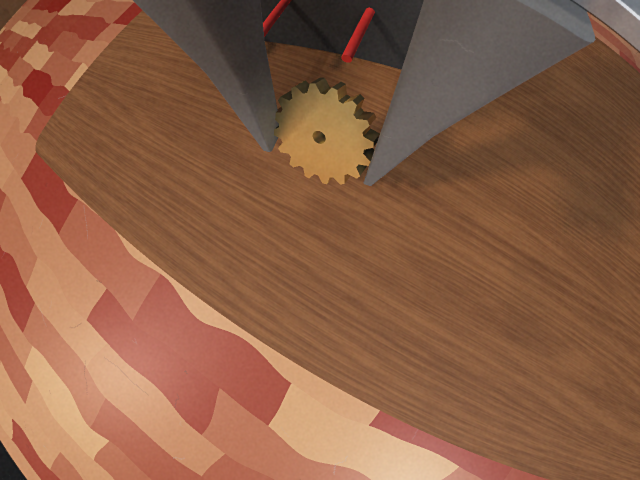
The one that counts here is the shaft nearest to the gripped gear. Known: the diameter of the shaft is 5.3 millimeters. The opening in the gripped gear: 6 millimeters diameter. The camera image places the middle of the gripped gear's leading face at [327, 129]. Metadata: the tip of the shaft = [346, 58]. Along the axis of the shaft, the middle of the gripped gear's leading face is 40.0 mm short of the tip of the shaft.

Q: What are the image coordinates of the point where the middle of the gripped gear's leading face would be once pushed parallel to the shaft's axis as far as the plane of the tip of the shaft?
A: [355, 65]
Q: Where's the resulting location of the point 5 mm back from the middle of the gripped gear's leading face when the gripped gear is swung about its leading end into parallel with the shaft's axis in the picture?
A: [323, 138]
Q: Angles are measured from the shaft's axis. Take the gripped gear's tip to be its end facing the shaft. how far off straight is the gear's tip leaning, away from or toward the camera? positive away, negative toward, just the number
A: +27°
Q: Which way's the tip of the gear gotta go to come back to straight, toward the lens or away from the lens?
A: Toward
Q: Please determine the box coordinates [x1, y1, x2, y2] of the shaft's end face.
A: [341, 54, 351, 62]
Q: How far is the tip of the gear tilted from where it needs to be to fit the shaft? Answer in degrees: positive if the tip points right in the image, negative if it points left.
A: +14°
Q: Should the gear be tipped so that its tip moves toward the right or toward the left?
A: Its tip should move toward the left.
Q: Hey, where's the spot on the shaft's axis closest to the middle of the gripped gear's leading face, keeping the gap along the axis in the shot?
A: [316, 122]
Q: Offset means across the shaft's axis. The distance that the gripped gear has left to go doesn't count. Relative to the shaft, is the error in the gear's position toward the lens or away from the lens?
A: Away from the lens
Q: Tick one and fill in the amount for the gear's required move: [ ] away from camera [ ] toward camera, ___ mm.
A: Toward camera, 2.0 mm
